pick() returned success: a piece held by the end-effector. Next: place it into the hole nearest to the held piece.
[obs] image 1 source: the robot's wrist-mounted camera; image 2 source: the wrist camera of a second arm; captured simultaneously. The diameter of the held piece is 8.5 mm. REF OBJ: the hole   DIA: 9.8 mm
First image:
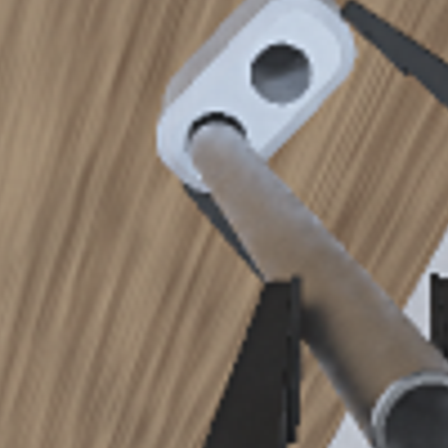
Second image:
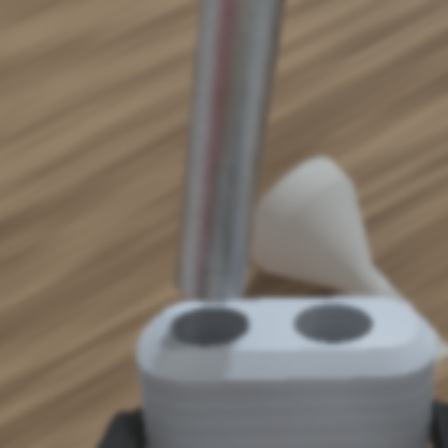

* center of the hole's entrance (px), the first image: (216,142)
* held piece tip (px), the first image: (216,149)
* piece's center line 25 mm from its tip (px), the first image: (243,185)
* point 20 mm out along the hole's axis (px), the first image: (214,179)
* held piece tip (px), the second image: (209,284)
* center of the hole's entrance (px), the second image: (210,325)
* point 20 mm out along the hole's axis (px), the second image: (198,166)
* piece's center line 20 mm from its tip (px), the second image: (228,121)
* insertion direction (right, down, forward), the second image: [0.00, 0.87, 0.50]
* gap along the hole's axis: 5.5 mm
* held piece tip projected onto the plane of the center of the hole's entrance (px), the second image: (212,325)
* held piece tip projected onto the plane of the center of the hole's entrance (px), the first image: (216,140)
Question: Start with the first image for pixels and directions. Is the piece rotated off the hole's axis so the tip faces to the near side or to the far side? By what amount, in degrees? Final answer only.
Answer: 5° to the far side
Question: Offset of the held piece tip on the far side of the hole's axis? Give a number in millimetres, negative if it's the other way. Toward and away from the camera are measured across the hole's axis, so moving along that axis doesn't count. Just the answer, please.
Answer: -0.3
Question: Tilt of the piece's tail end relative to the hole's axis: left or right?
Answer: right
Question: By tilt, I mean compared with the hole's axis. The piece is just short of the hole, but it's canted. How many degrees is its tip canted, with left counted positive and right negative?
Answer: +9°
